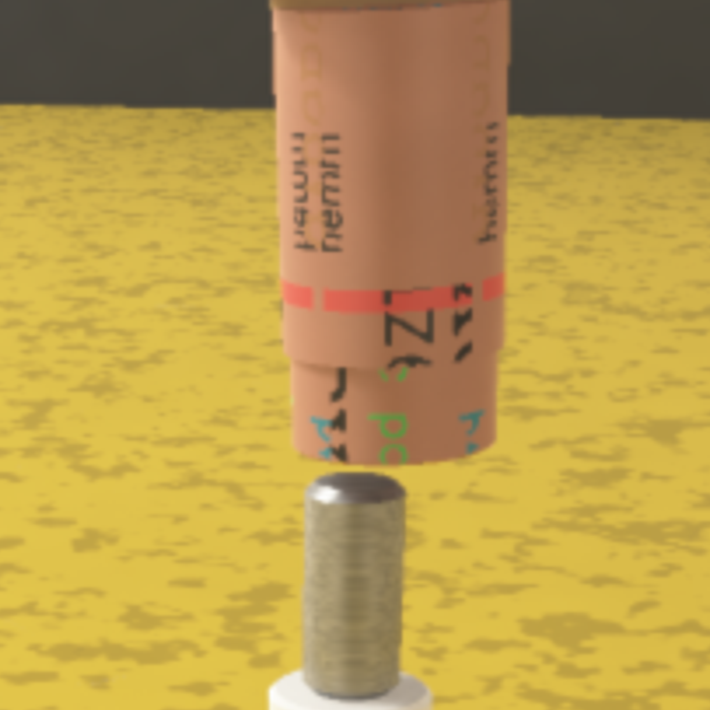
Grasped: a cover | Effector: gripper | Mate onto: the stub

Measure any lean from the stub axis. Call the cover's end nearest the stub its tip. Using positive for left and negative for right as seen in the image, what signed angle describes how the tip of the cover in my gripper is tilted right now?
-2°

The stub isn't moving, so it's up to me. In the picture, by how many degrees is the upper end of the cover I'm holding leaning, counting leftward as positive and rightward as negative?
2°

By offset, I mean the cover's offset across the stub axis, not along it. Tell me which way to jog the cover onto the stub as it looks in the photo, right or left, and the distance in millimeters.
Left, 3.7 millimeters

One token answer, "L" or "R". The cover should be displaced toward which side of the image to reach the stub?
L
